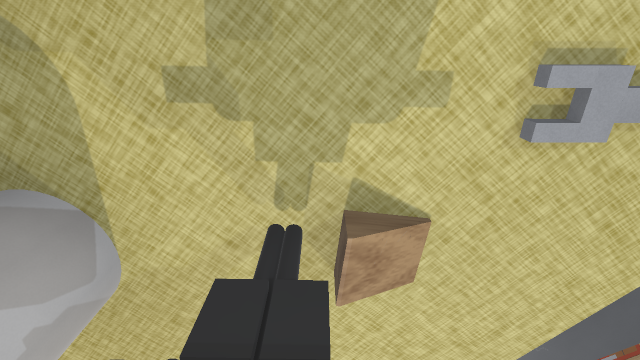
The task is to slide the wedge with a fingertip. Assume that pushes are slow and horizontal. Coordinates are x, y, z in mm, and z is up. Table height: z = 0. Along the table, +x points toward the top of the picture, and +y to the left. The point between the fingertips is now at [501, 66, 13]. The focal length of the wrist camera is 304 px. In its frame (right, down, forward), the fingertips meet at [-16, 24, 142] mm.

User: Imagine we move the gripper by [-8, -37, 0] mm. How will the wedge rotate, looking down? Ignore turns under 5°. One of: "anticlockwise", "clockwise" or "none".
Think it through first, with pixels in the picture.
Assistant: The push goes from [285, 232] to [362, 247].
In the picture, it goes mostly right.
The center of mass is at [371, 255]. Projected to the push's height, it's at [372, 260].
The push's line passes above the center of mass.
Pushing right, above the center of mass, turns it clockwise.
Answer: clockwise
